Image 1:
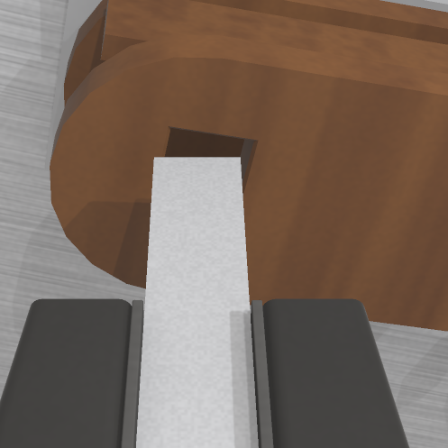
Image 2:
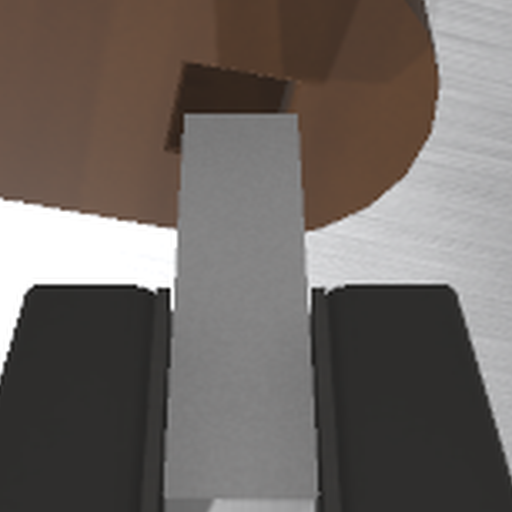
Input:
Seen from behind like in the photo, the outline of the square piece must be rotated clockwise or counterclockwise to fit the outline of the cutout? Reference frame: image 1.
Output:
clockwise
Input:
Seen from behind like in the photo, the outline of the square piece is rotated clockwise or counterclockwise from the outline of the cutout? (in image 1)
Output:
counterclockwise
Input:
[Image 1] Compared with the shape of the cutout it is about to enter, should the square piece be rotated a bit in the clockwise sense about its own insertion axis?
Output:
Yes
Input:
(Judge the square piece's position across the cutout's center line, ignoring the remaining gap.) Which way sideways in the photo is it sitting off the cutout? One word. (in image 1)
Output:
left
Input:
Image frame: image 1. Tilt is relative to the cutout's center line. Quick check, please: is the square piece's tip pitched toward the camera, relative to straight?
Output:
Yes
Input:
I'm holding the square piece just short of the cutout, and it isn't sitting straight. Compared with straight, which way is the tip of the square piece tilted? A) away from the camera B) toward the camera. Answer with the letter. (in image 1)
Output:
B
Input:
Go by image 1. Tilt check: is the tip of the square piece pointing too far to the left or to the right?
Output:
right
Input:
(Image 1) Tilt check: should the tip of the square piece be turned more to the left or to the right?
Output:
left
